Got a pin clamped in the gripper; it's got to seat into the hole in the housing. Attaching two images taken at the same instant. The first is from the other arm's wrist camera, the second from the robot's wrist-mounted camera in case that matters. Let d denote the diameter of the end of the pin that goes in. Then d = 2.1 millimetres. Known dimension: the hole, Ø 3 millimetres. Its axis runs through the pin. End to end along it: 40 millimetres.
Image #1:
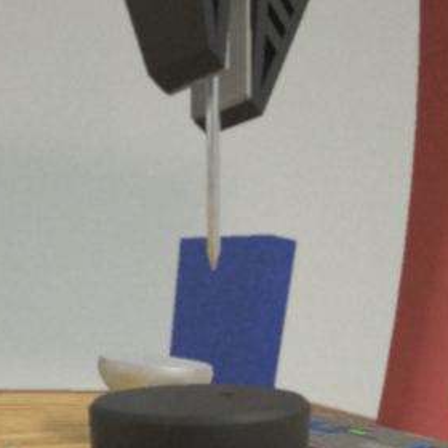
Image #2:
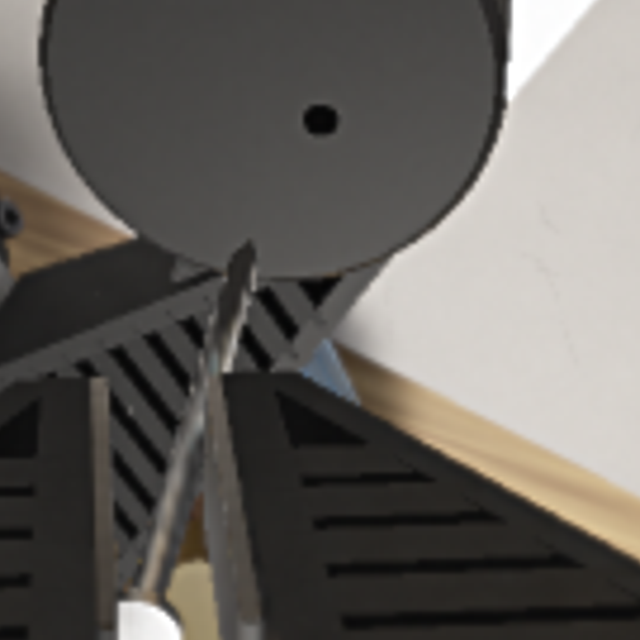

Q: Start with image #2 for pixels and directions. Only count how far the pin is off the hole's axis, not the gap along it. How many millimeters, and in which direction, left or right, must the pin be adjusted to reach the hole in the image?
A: 3 mm, right

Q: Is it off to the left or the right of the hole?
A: left

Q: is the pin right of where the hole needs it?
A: no
